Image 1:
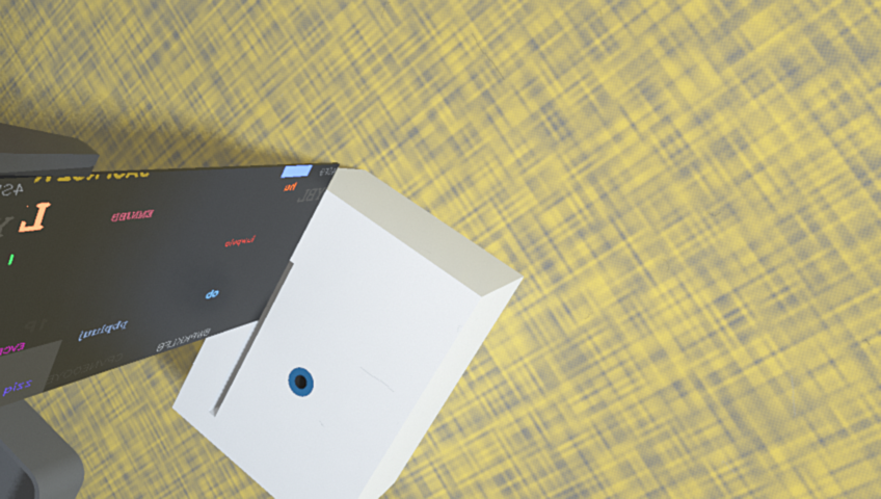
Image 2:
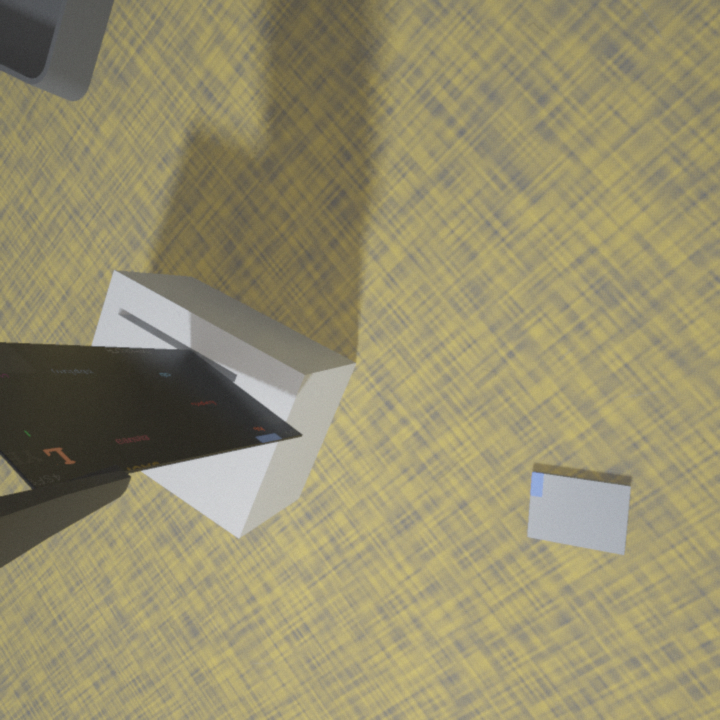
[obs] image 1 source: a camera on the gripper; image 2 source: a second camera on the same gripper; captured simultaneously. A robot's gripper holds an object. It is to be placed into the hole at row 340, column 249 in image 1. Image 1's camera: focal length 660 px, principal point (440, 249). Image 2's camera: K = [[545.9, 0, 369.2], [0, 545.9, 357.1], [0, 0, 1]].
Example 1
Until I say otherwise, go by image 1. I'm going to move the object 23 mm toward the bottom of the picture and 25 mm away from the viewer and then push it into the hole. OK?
No. Swing the object's rear end 7° toward the viewer, pivoting on its tip. Twist it 4° anticlockwise, as seen from its rear end. Then make that move, and push it straight in.
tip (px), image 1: (296, 245)
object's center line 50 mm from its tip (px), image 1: (139, 278)
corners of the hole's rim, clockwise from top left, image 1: (286, 257), (294, 263), (214, 417), (208, 411)
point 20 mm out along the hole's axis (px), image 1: (201, 356)
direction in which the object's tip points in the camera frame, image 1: [0.45, -0.14, 0.88]
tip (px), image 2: (243, 390)
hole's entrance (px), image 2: (175, 343)
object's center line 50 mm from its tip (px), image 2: (117, 398)
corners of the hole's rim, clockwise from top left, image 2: (120, 307), (237, 374), (234, 382), (117, 314)
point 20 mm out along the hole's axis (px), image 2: (132, 346)
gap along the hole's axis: 3 mm
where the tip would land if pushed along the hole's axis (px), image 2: (248, 389)
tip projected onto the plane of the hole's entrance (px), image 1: (302, 244)
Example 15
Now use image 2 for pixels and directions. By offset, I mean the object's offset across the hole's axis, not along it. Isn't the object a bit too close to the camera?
Yes
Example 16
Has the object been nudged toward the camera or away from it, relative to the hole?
Toward it
